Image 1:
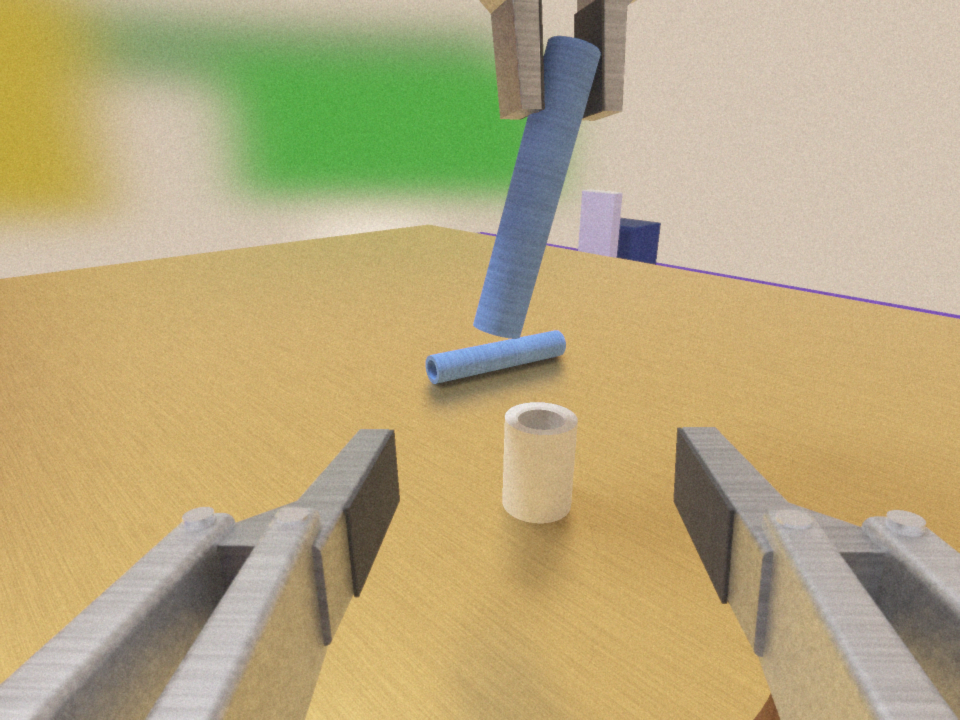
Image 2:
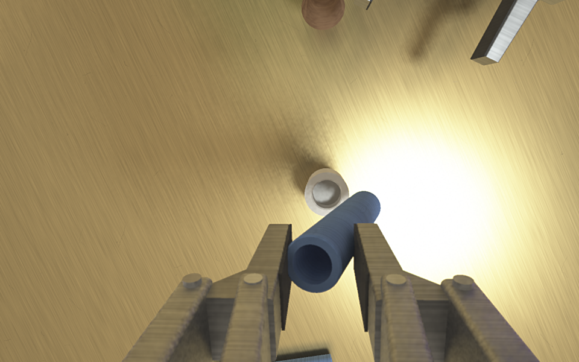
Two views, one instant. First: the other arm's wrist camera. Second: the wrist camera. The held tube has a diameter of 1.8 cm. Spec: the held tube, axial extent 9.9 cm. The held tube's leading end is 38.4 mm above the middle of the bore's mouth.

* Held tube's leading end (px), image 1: (496, 330)
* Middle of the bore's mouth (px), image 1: (541, 417)
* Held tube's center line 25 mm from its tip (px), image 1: (514, 264)
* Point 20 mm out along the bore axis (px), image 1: (543, 371)
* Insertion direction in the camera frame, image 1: [-0.01, 0.93, 0.36]
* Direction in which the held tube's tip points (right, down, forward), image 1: [-0.25, 0.94, 0.25]
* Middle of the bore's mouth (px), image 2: (326, 194)
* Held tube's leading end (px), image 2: (364, 206)
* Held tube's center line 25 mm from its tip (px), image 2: (356, 215)
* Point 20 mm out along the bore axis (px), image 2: (327, 199)
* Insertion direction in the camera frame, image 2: [0.08, -0.10, 0.99]
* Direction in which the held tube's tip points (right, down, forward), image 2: [0.34, -0.11, 0.93]
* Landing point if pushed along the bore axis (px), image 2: (357, 197)
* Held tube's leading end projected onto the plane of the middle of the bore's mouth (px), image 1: (494, 423)
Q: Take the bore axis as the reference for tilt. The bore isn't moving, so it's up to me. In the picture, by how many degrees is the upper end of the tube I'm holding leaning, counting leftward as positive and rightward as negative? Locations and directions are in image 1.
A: -13°
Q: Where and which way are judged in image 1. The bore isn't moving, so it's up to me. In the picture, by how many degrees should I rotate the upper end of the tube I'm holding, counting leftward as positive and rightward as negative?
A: 13°
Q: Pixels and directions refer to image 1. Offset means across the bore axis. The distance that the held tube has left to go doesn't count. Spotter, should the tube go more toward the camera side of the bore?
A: No
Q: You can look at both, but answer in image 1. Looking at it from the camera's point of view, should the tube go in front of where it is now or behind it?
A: behind
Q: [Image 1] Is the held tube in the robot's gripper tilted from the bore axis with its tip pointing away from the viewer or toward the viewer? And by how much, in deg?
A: 7° toward
